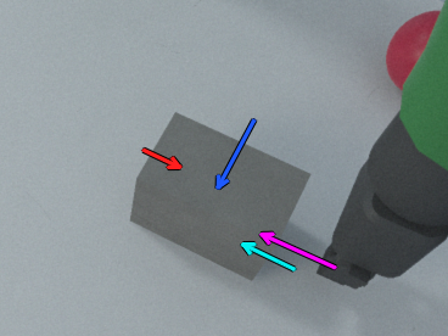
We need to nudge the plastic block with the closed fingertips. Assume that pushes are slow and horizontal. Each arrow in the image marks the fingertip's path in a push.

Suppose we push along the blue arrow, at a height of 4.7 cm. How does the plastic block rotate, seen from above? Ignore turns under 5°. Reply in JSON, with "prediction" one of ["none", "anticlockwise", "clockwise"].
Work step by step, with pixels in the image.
The push goes from (253, 120) to (218, 187).
In the image, it goes mostly down.
The center of mass is at (214, 198). Projected to the push's height, it's at (217, 191).
The push's line passes through the center of mass.
Pushing down, through the center of mass, slides it with almost no turn.
Answer: {"prediction": "none"}
